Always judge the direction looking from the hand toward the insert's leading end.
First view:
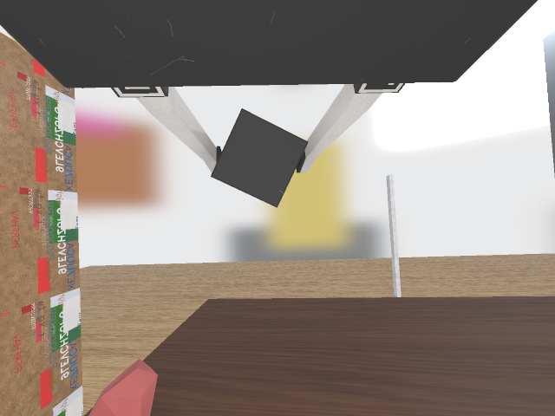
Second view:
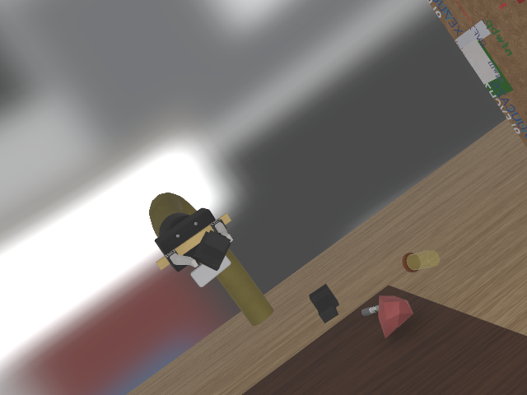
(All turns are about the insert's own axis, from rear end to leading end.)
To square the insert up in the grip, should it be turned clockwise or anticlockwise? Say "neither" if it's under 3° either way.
anticlockwise

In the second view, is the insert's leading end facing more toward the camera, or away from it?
toward
